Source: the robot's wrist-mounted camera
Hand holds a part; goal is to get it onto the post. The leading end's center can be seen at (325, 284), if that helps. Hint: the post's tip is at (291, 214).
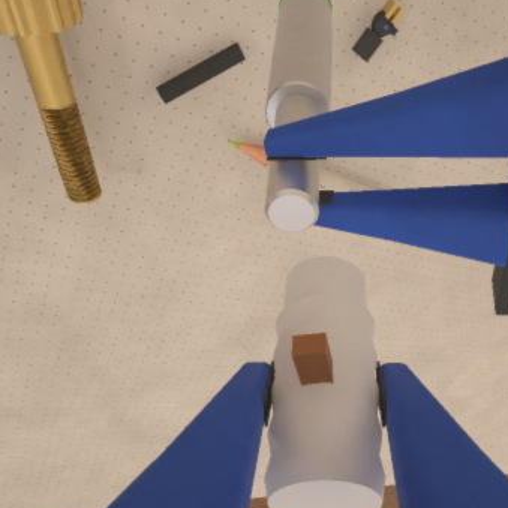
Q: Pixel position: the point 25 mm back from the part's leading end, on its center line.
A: (325, 366)
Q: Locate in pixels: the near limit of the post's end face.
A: (291, 195)
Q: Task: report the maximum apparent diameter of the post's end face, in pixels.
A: 46
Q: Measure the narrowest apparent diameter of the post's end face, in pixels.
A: 36
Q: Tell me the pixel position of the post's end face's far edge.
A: (291, 231)
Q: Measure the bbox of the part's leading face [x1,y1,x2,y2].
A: [285, 255, 365, 311]
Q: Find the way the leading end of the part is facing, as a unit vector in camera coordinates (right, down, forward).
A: [-0.01, -0.79, 0.61]
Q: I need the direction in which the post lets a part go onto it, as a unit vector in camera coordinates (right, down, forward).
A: [0.00, -0.79, 0.61]
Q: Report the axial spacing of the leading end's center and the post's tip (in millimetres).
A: 28.2
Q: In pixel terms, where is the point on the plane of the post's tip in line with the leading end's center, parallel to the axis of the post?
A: (326, 211)
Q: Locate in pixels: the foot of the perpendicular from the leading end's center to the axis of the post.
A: (286, 287)
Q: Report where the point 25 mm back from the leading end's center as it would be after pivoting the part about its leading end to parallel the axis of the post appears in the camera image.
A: (324, 366)
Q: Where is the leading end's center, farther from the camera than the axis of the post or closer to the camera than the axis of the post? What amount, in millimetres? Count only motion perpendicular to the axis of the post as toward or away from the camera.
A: 1.5 mm closer
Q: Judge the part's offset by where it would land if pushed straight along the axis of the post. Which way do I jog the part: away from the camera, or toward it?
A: away
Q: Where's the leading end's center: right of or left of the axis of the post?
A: right
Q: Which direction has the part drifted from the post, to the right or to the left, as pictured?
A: It has drifted to the right.
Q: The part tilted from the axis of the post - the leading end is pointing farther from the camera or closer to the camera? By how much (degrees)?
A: 0°
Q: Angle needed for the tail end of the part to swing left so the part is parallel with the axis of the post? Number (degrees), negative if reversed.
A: 0
